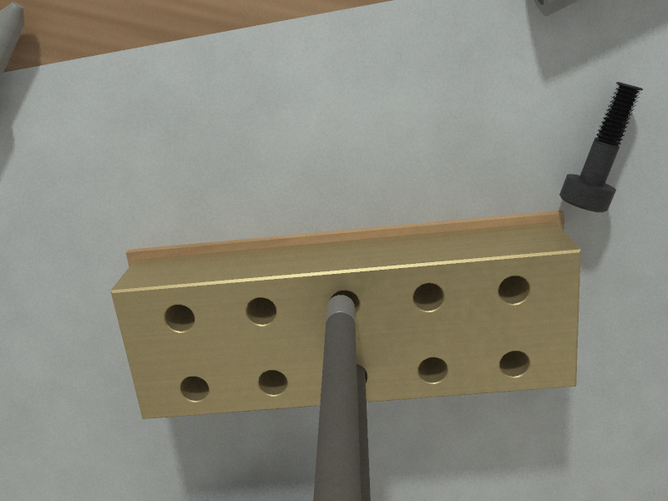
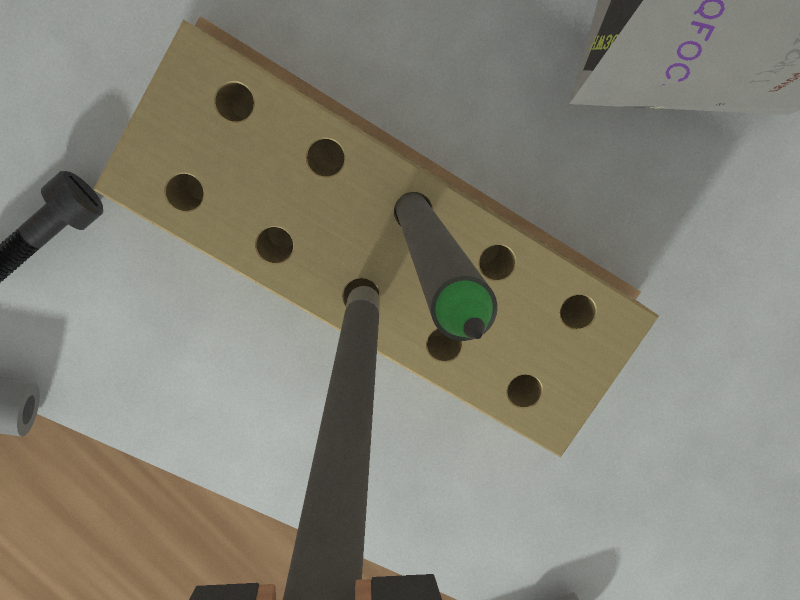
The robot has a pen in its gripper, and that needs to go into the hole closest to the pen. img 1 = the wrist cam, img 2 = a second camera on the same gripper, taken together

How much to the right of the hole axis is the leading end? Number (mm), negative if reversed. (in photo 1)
-1.0
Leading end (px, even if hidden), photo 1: x=340, y=306
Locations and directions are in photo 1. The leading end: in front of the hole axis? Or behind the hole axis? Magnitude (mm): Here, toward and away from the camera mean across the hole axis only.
In front, 0.3 mm
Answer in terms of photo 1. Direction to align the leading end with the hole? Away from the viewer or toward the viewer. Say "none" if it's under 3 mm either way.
none
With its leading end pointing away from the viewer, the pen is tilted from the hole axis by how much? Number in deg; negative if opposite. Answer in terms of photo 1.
+3
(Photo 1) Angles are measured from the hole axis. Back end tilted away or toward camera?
toward
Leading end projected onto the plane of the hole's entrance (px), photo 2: x=363, y=299
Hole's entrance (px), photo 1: x=344, y=304
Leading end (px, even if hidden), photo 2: x=363, y=300
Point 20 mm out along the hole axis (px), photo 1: x=343, y=336
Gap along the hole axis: 1.9 mm
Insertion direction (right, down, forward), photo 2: [-0.04, -0.23, 0.97]
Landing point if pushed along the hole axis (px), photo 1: x=340, y=303
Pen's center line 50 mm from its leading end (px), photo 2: x=354, y=371
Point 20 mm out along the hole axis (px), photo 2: x=361, y=315
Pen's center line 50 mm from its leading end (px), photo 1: x=339, y=392
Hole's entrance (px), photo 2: x=361, y=295
